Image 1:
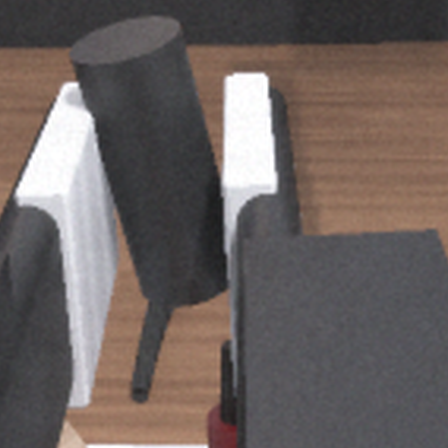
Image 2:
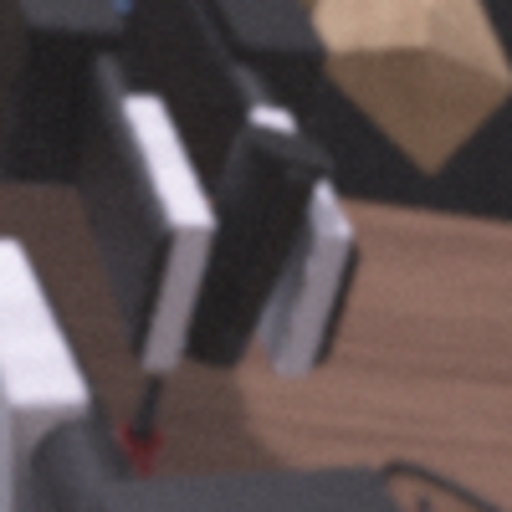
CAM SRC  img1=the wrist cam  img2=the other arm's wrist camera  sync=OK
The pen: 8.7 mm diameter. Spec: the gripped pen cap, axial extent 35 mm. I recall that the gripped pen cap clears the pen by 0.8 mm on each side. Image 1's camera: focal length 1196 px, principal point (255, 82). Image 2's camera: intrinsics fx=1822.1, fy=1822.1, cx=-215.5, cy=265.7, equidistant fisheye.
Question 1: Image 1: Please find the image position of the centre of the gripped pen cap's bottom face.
(192, 277)
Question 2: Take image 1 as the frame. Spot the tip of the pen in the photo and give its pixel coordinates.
(231, 344)
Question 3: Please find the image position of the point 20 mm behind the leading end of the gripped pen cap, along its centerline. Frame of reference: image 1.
(155, 146)
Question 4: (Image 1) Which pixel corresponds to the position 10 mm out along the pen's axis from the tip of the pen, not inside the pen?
(227, 277)
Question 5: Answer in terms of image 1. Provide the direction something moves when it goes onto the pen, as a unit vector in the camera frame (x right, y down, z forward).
[0.05, 0.95, 0.31]
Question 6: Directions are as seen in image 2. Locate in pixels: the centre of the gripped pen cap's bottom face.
(201, 345)
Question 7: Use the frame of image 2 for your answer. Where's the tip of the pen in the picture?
(155, 380)
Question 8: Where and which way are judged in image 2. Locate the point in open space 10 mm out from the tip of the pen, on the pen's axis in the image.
(169, 328)
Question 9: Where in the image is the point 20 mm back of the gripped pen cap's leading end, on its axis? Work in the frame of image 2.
(249, 232)
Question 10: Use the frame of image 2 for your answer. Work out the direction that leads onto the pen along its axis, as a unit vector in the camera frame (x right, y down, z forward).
[-0.10, 0.83, 0.54]
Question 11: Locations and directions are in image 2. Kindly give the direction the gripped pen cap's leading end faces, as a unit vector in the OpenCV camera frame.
[-0.27, 0.86, 0.44]
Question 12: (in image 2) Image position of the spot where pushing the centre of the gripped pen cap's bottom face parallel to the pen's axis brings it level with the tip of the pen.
(187, 391)
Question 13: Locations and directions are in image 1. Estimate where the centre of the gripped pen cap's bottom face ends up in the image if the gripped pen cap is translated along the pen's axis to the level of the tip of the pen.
(196, 336)
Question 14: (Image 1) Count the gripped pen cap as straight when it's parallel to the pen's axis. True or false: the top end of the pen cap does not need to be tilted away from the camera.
False
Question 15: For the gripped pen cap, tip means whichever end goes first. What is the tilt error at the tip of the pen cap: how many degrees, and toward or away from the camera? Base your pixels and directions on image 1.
5° away from the camera
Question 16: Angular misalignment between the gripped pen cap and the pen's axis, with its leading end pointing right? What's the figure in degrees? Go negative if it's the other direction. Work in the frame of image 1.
10
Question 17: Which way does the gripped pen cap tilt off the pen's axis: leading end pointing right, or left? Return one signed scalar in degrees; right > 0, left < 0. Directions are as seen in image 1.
10
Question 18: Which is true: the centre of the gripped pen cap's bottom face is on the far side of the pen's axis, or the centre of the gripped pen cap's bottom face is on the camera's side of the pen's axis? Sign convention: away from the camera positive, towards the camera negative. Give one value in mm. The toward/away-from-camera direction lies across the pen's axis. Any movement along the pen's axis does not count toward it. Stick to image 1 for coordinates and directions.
2.7
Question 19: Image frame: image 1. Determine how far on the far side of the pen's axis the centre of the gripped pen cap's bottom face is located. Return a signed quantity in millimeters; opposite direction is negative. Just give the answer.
2.7
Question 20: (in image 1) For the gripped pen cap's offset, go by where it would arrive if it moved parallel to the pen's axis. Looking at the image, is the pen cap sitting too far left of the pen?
Yes
